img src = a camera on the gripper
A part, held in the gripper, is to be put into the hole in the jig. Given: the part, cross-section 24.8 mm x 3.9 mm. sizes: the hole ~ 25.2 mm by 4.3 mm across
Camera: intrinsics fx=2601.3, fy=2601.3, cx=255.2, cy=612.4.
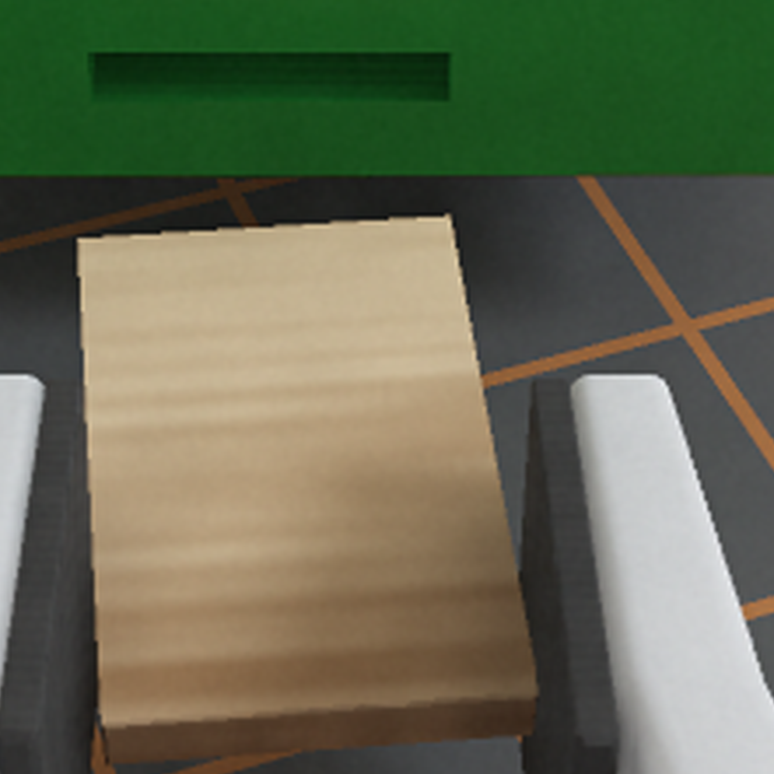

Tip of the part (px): [264, 247]
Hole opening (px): [269, 77]
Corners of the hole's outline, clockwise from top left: [86, 53], [452, 52], [450, 101], [90, 102]
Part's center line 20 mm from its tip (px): [289, 462]
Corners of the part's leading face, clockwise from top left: [77, 236], [449, 214], [447, 257], [81, 280]
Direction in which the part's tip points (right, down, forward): [-0.08, -0.76, 0.65]
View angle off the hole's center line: 38°
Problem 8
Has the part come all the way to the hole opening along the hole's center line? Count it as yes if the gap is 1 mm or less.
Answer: No
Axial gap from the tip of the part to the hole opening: 13.8 mm
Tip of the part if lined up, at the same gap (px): [267, 209]
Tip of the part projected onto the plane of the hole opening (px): [266, 115]
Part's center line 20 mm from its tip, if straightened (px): [260, 463]
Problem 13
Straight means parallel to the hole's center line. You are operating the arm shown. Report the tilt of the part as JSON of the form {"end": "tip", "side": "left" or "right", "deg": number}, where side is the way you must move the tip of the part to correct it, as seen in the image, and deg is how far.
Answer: {"end": "tip", "side": "right", "deg": 5}
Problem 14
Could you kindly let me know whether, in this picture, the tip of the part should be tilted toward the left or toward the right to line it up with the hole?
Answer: The tip should be tilted toward the right.
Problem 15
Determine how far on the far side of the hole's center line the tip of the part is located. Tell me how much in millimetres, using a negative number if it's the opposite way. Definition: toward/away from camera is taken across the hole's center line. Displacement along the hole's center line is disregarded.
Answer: +3.3
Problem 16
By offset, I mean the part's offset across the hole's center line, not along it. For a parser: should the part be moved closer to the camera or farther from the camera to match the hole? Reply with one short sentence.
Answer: It should be moved closer to the camera.
